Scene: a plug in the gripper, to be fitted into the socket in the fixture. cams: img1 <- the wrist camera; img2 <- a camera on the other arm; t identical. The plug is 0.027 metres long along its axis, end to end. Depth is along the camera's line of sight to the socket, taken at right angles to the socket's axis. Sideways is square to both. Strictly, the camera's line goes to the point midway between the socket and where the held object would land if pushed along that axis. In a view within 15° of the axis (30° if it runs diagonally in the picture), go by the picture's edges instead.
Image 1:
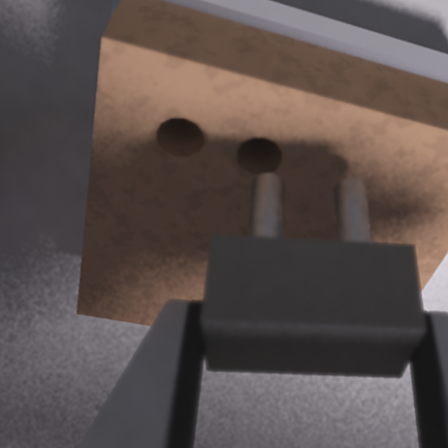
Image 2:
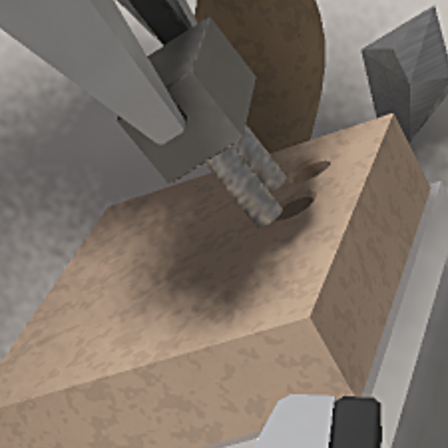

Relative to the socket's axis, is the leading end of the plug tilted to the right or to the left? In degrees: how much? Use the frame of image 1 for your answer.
1° right
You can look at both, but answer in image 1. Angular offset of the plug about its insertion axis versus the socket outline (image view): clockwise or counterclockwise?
counterclockwise
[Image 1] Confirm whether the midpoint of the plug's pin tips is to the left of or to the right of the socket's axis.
Right
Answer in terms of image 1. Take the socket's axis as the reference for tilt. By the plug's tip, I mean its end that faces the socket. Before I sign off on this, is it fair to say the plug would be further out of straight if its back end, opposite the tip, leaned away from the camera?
Yes
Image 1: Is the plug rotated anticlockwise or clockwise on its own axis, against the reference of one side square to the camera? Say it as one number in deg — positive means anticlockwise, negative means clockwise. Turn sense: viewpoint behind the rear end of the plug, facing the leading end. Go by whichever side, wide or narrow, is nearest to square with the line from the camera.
-5
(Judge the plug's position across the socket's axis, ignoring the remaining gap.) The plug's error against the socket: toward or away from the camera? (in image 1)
Away
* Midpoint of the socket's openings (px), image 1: [220, 150]
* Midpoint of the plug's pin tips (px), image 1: [309, 186]
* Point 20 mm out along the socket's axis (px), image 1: [207, 244]
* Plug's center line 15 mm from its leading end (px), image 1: [309, 272]
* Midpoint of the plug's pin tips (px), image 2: [271, 200]
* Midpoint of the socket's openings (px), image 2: [301, 186]
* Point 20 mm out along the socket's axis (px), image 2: [244, 82]
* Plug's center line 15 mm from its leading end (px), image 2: [212, 125]
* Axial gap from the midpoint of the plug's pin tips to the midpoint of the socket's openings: 5 mm
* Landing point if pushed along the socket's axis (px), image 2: [287, 228]
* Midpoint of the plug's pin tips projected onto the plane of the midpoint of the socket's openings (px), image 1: [308, 165]
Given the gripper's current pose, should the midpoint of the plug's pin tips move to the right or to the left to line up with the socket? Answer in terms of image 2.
Right
